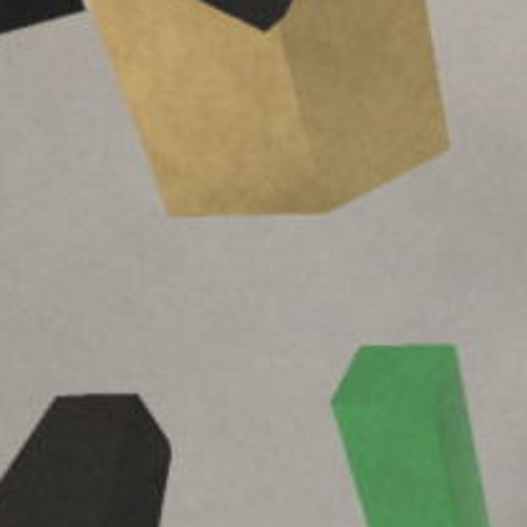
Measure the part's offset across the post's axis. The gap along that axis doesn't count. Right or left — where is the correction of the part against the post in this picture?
Right
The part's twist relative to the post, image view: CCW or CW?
CW
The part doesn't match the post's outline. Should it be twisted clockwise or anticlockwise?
anticlockwise
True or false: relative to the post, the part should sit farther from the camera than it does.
True
